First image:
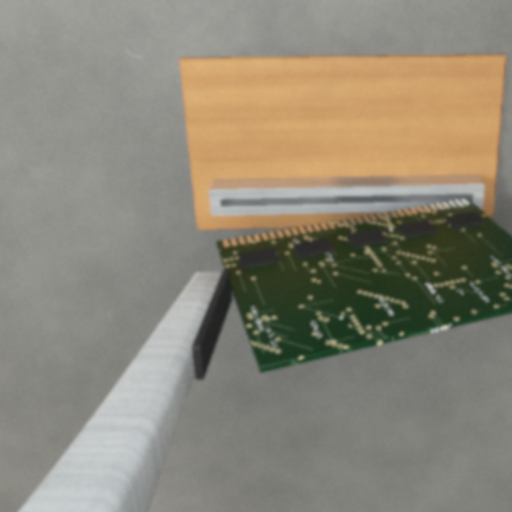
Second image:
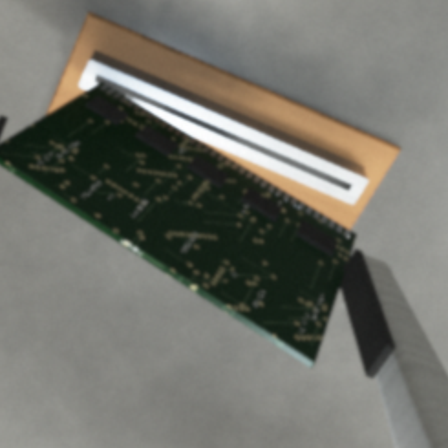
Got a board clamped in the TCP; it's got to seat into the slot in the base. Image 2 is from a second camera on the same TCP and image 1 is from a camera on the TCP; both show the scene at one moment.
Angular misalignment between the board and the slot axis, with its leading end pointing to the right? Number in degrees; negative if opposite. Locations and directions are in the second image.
16

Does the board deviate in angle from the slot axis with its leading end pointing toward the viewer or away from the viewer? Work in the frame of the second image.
Away

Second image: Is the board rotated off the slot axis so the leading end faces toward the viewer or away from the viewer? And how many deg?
Away, 7°

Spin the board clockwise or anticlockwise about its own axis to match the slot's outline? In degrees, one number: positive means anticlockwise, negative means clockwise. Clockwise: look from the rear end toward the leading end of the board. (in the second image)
0
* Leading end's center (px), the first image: (349, 220)
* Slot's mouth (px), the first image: (348, 199)
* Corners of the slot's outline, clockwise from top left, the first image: (222, 198), (471, 193), (470, 200), (223, 206)
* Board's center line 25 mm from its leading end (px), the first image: (383, 266)
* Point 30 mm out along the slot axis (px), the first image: (351, 253)
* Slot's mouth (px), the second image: (224, 133)
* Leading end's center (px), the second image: (222, 156)
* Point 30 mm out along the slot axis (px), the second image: (221, 194)
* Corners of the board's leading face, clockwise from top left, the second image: (106, 83), (351, 230), (348, 235), (104, 88)
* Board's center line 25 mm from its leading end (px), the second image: (189, 197)
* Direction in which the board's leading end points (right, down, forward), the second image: [0.37, -0.23, 0.90]
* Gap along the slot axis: 13 mm
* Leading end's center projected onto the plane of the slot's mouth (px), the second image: (224, 133)
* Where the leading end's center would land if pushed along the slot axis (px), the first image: (348, 199)
